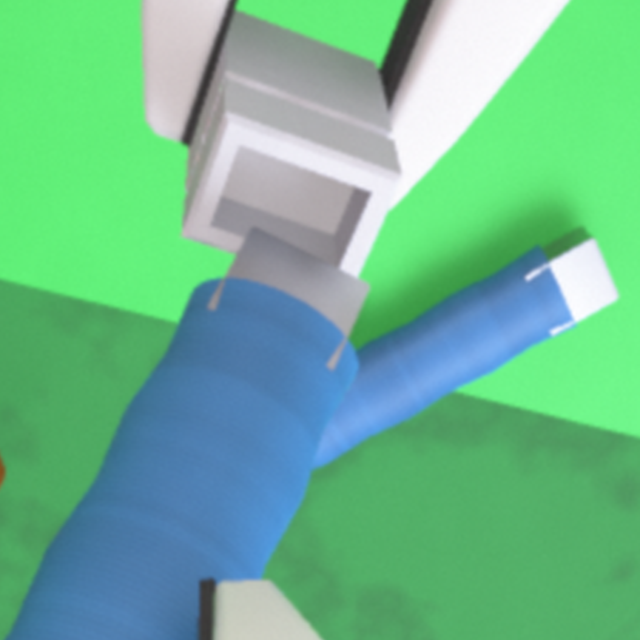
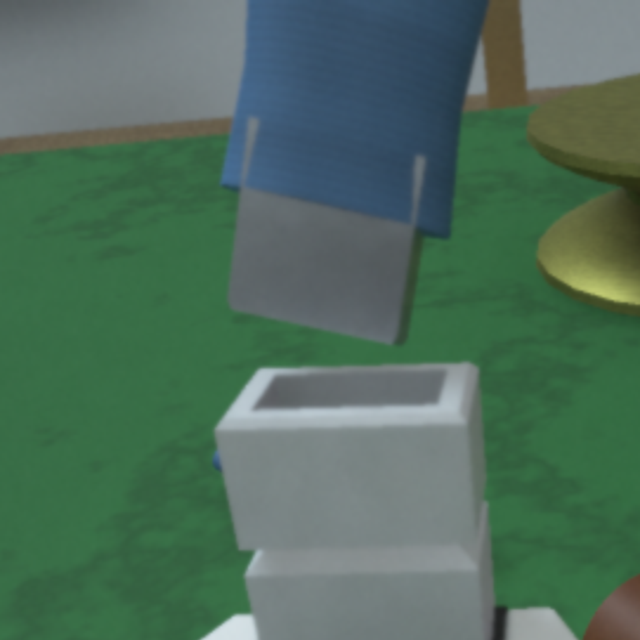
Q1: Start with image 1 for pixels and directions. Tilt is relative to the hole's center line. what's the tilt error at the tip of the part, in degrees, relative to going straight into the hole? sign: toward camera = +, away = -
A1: +9.9°
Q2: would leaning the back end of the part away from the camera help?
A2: no
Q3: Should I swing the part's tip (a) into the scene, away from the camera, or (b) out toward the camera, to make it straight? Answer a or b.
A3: a
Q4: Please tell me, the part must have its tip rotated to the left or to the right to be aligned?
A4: To the left.
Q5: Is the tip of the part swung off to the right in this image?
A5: Yes.
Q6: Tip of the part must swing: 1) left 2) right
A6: 1
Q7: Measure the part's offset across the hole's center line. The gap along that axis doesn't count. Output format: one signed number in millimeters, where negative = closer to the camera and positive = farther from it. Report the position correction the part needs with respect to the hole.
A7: -4
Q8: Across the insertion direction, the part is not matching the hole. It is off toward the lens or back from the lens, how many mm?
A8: Back from the lens, 4 mm.
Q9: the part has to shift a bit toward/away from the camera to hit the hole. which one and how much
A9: toward, 4 mm
